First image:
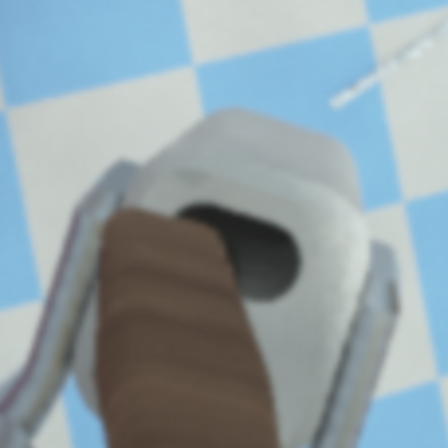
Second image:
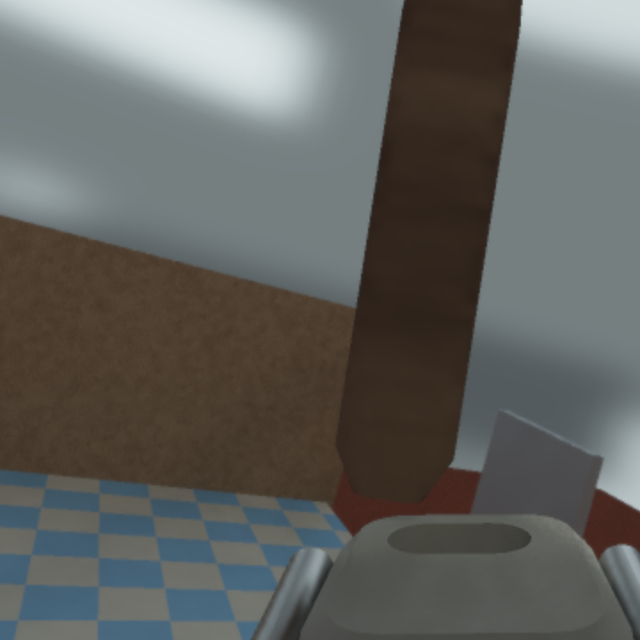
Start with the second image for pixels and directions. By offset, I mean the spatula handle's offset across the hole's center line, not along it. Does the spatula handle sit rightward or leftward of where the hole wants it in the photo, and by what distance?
Leftward, 6.4 mm
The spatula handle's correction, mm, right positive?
6.4 mm
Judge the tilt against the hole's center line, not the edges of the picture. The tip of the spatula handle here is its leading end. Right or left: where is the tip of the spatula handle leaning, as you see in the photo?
left
